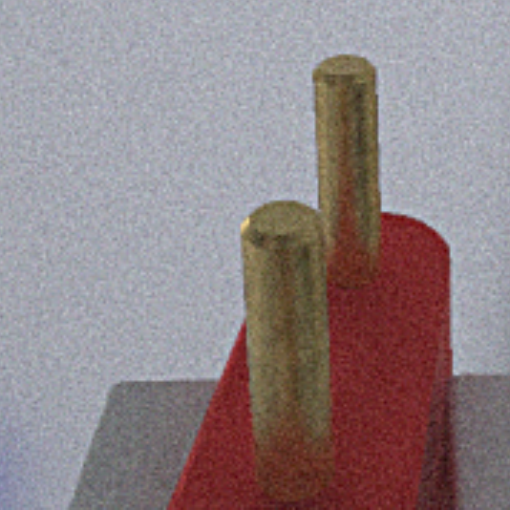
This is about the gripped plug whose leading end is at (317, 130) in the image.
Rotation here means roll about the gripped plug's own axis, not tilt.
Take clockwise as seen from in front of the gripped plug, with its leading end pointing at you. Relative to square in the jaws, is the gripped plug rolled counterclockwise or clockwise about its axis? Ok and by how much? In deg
Clockwise, 8°

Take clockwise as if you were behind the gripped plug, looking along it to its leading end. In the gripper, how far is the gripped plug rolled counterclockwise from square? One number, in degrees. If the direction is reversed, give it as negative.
+8

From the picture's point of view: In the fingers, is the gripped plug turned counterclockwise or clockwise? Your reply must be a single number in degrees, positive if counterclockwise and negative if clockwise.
-8
